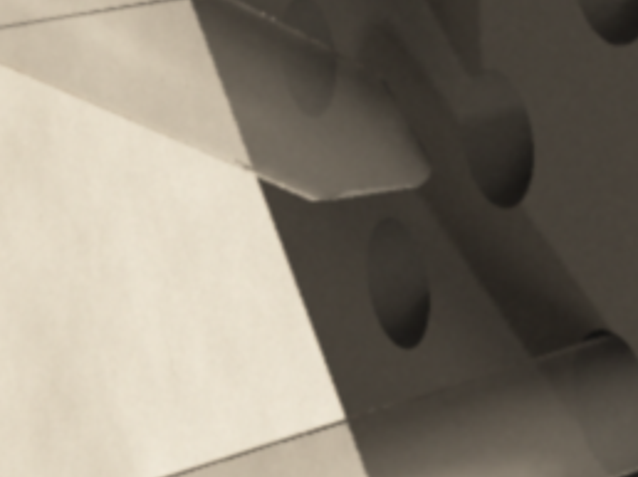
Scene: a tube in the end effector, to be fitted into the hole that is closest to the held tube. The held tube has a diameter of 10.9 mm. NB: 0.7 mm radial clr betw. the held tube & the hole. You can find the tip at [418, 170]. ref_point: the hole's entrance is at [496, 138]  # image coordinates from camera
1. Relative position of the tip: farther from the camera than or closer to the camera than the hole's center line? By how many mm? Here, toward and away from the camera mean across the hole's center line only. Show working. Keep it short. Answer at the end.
Tip at [418, 170], hole at [496, 138]
Gap along the axis ≈ 10.6 mm
Pushed straight in, it lands at [528, 144]
Its miss has a component of 29.7 px closer to the camera
Scale that way ≈ 5.83 px/mm
Offset = 29.7 / 5.83 = 5.1 mm
Answer: Closer, 5.1 mm
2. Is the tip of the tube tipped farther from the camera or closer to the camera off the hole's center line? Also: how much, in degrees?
Farther, 23°
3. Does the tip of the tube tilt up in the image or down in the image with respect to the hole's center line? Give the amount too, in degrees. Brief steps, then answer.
Tip at [418, 170]
30 mm back along its center line: [154, 45]
If it were straight, that would be at [56, 257]
The difference has a component of 182.3 px up in the image
At about 13.74 px/mm, that's 182.3 / 13.74 = 13.3 mm
Its tail end leans asin(13.3 / 30) = 26° that way, so its tip points down in the image
Answer: Down, 26°
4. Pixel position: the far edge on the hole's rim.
[463, 146]
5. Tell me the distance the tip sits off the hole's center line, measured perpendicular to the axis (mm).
5.2 mm
